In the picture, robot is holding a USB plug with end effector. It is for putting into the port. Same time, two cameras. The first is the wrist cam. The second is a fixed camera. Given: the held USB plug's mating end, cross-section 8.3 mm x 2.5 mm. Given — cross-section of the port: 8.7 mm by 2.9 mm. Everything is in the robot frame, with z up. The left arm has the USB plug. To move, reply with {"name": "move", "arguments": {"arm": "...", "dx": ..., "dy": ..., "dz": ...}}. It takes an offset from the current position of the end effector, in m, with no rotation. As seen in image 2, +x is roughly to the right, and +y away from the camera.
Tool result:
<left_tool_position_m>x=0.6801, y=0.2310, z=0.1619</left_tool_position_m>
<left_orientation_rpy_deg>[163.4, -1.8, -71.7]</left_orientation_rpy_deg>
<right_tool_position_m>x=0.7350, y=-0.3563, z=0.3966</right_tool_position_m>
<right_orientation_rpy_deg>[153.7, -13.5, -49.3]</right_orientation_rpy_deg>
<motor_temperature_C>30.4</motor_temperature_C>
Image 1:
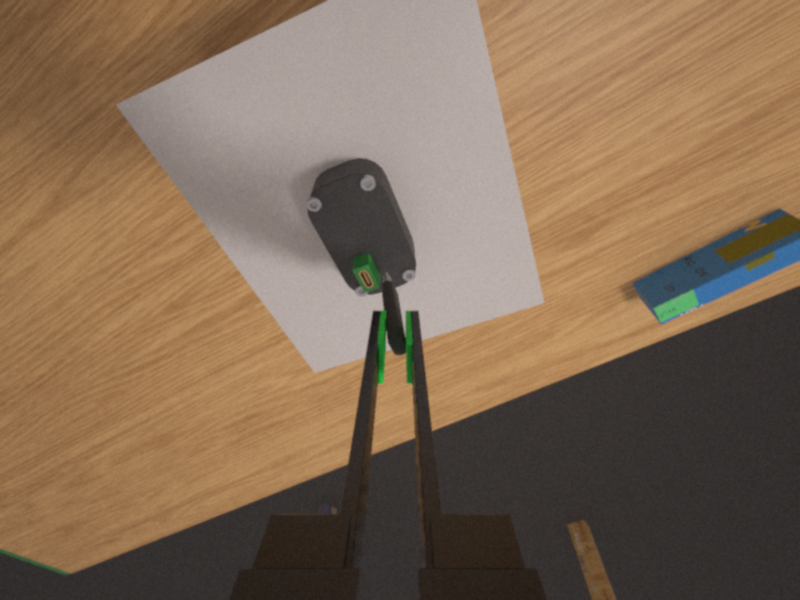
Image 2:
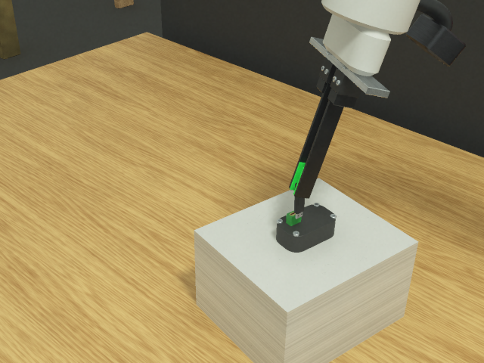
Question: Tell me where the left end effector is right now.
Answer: x=0.6801, y=0.2310, z=0.1619
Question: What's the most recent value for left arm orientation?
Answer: [163.4, -1.8, -71.7]
